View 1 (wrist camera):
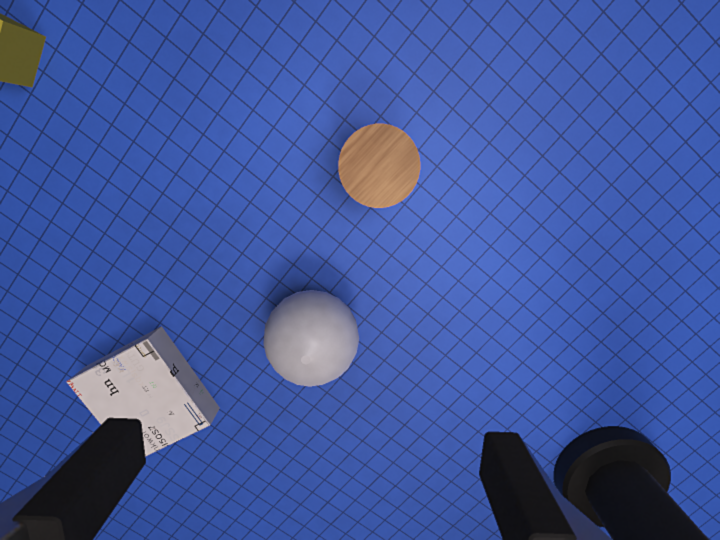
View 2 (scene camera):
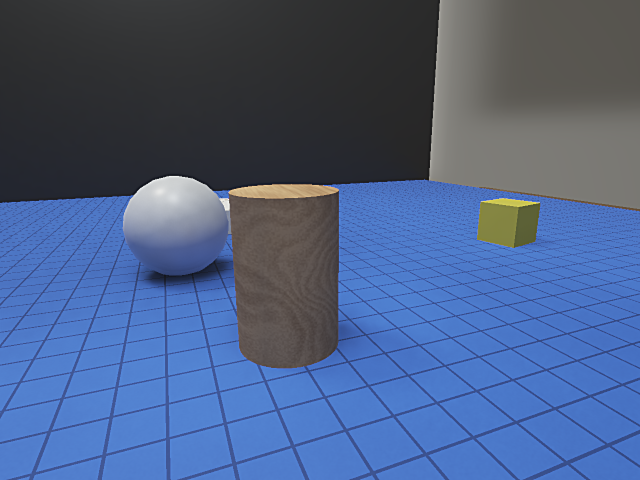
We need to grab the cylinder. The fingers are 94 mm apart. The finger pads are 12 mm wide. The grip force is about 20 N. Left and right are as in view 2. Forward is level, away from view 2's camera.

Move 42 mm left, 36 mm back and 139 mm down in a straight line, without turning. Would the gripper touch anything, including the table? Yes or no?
No
